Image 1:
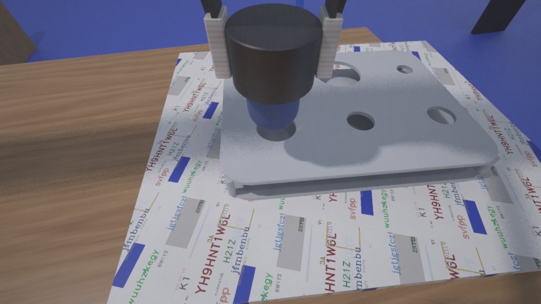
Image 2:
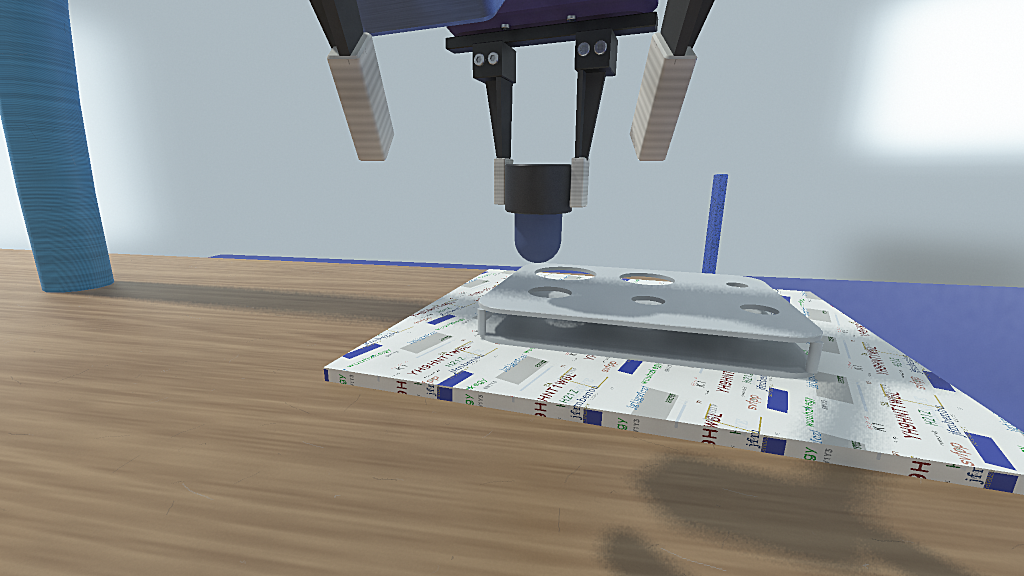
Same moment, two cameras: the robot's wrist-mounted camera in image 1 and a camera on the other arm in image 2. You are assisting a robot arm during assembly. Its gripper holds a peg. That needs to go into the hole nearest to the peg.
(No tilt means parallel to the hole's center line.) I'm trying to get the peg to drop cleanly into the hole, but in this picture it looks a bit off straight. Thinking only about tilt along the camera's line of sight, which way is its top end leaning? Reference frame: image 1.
Toward the camera
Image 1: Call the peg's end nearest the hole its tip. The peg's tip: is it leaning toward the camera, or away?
away
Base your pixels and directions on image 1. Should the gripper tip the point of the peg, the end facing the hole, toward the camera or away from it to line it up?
Toward the camera
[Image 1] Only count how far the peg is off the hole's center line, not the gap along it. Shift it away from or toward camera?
Away
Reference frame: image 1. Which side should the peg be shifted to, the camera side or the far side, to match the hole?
The far side, 20 mm.
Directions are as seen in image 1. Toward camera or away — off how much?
20 mm toward the camera.
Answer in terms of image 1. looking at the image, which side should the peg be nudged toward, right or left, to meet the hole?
right
